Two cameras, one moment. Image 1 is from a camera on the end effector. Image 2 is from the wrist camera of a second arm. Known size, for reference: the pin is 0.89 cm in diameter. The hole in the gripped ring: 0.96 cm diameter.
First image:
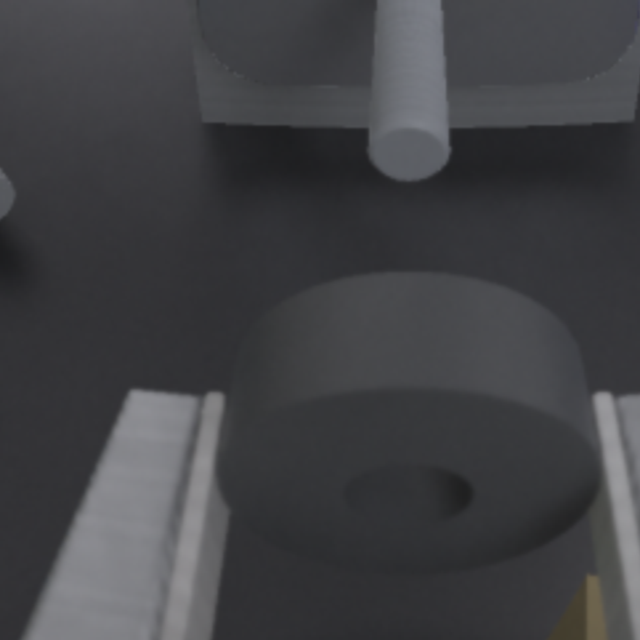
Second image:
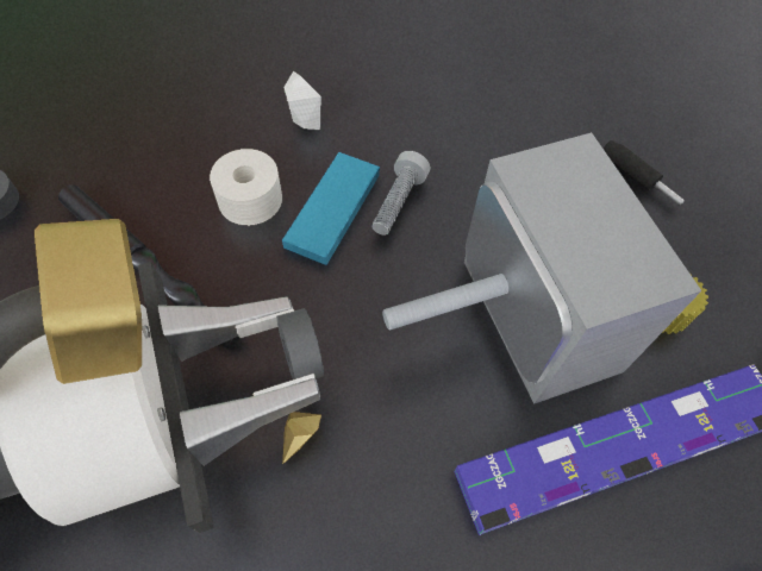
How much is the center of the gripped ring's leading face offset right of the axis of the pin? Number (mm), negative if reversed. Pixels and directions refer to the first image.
0
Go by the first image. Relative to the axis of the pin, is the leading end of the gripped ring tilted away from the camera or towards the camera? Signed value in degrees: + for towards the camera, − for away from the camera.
-3
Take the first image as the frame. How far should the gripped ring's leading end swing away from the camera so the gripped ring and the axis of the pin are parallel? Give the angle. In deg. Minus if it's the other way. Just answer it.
-3
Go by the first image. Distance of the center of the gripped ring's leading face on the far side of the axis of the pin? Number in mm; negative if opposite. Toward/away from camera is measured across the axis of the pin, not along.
0
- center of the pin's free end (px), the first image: [408, 154]
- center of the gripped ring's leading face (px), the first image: [409, 384]
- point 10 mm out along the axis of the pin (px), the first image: [408, 217]
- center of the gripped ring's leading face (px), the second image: [313, 342]
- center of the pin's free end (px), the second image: [385, 320]
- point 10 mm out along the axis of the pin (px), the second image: [363, 327]
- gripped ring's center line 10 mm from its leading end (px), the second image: [289, 349]
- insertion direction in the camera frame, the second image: [0.94, -0.28, 0.18]
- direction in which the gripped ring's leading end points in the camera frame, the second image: [0.94, -0.25, 0.23]
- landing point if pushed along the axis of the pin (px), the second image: [385, 319]
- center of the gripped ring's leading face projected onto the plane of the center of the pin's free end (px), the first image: [409, 153]
